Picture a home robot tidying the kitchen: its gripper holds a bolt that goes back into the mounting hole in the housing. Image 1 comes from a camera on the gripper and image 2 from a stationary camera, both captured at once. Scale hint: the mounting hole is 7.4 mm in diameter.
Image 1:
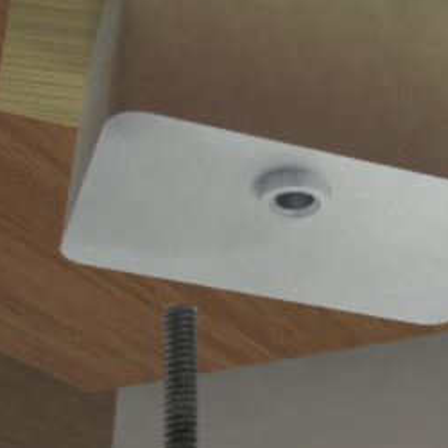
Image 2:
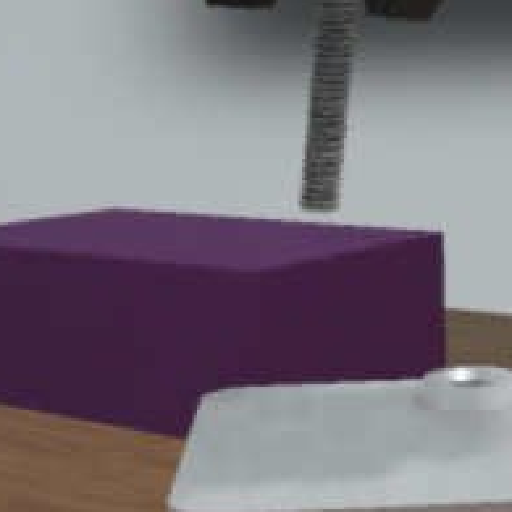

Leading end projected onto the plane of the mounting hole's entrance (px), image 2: (322, 382)
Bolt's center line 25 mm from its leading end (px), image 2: (334, 34)
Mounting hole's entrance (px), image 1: (294, 205)
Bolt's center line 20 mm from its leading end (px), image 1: (180, 430)
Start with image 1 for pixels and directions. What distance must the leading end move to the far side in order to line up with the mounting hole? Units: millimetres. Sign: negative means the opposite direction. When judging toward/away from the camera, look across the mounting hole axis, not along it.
7
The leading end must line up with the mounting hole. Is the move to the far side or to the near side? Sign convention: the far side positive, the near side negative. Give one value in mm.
7
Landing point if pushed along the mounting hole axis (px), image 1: (188, 182)
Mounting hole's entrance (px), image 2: (471, 377)
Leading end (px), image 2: (319, 209)
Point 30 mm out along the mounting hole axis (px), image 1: (296, 356)
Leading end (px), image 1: (180, 307)
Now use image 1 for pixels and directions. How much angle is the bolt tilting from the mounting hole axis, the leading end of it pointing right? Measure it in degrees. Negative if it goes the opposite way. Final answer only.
-3
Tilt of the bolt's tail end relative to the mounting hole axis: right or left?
Right
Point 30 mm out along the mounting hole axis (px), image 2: (467, 167)
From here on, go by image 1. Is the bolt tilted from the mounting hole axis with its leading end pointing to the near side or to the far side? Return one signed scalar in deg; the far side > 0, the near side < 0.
-10
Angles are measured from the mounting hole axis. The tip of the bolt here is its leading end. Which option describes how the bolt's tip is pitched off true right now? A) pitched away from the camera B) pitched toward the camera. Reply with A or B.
B
